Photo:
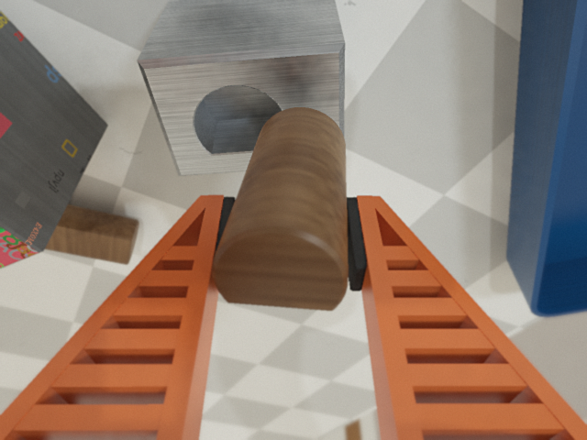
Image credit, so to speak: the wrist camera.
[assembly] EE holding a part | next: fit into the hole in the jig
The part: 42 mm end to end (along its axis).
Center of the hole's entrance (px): (240, 129)
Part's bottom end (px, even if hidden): (301, 148)
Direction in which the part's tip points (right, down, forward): [0.09, -0.59, 0.80]
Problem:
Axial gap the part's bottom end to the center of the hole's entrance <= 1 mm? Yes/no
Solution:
No
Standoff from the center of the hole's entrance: 10.3 mm
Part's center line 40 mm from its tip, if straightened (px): (309, 304)
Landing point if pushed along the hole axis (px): (300, 122)
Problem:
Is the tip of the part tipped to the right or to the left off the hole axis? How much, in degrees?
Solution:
Right, 7°
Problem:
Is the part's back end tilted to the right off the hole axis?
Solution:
No
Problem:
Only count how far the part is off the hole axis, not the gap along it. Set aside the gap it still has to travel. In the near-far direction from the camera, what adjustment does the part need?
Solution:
Move it farther from the camera.
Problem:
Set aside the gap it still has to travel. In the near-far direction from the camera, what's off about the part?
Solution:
It's too near the camera.
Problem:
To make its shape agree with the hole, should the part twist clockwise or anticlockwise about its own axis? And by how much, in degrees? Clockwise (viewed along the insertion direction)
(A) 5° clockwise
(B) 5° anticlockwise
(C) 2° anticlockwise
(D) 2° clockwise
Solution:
B
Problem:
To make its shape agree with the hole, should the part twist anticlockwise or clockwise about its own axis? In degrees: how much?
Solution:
Anticlockwise, 5°
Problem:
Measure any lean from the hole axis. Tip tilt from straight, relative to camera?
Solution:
9° away from the camera.
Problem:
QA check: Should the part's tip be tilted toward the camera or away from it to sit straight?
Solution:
The tip should be tilted 9° toward the camera.
